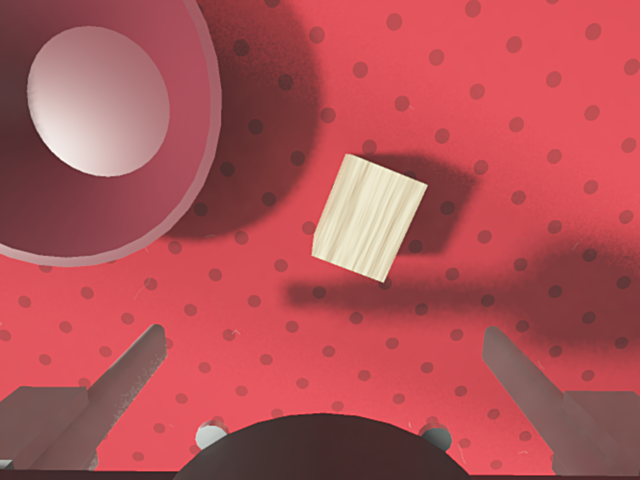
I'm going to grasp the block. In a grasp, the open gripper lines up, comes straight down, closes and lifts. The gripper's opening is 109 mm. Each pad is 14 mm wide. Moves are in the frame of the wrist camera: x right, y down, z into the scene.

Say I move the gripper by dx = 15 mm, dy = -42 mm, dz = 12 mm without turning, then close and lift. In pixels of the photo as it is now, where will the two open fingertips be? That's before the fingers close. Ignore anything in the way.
(221, 220) and (508, 221)

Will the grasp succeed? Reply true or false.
true
